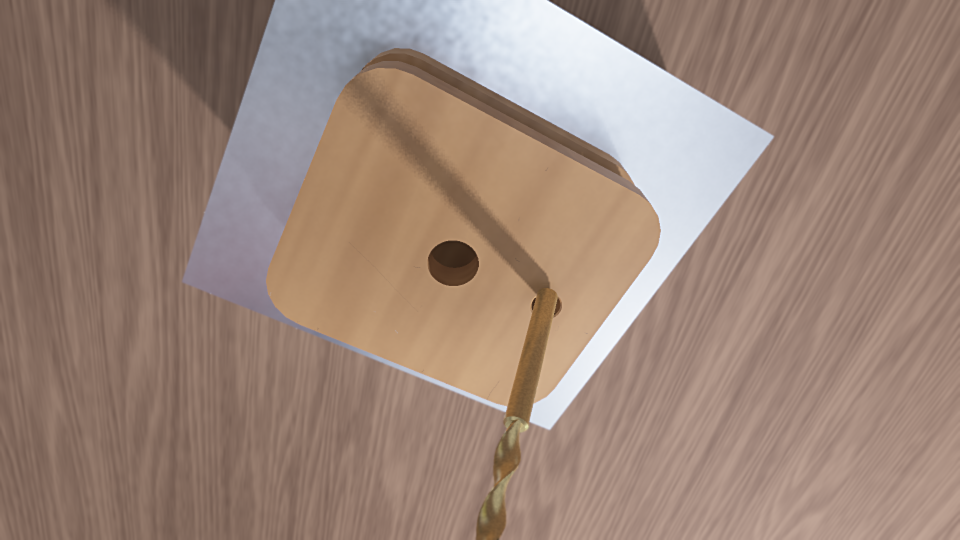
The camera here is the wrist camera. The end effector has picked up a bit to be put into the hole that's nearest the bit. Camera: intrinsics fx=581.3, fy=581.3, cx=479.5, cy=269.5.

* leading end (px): [547, 294]
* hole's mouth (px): [546, 306]
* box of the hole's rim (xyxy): [531, 293, 560, 318]
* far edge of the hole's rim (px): [548, 318]
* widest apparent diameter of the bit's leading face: 21 px
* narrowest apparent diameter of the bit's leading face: 15 px
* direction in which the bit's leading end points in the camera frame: [0.25, -0.64, 0.73]
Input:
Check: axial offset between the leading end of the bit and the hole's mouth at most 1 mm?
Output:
yes
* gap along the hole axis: 1 mm
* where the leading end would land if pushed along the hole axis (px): [547, 292]
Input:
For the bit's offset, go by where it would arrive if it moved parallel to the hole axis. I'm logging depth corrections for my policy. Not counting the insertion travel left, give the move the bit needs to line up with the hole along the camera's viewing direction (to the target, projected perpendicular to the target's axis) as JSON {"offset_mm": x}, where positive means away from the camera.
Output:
{"offset_mm": 3}
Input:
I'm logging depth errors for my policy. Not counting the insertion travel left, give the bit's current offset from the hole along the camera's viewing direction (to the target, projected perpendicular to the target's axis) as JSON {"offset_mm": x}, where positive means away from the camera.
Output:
{"offset_mm": -3}
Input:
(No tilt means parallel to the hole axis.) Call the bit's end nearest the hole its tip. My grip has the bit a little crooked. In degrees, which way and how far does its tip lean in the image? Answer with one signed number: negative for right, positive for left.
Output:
-18.0°
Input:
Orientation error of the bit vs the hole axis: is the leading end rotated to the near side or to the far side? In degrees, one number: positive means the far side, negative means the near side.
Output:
-9.2
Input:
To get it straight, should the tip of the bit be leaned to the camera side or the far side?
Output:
Lean it 9.2° to the far side.
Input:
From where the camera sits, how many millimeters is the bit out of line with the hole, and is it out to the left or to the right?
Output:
1 mm, to the right
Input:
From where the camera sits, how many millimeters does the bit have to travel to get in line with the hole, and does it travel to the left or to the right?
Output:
1 mm, to the left
